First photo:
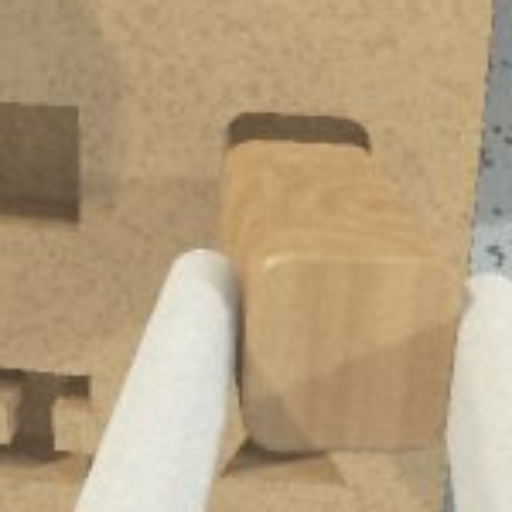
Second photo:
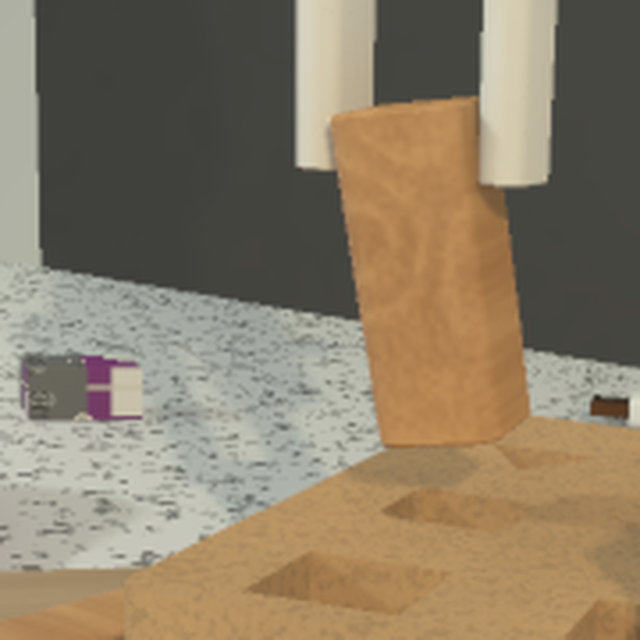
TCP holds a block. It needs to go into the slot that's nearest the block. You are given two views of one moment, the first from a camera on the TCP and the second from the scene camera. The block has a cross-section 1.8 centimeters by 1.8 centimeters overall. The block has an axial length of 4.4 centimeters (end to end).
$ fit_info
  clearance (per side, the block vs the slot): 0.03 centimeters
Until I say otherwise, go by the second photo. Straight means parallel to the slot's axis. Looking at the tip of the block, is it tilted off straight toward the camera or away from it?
Away

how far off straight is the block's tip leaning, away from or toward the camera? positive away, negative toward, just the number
+2°

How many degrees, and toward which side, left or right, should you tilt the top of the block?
11 degrees, right

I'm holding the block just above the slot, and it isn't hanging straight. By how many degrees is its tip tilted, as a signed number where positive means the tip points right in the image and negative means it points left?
11°
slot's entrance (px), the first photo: [295, 185]
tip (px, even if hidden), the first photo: [296, 216]
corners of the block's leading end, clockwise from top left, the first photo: [229, 142], [373, 149], [361, 286], [221, 281]
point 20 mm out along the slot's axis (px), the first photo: [282, 243]
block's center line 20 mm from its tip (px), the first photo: [317, 269]
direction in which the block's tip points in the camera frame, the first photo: [-0.17, -0.21, 0.96]
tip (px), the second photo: [457, 430]
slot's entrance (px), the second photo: [459, 509]
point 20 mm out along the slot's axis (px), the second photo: [467, 369]
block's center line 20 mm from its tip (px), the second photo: [437, 287]
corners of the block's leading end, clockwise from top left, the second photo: [377, 448], [423, 416], [533, 413], [494, 444]
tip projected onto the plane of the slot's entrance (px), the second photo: [452, 508]
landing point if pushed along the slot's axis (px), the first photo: [302, 185]
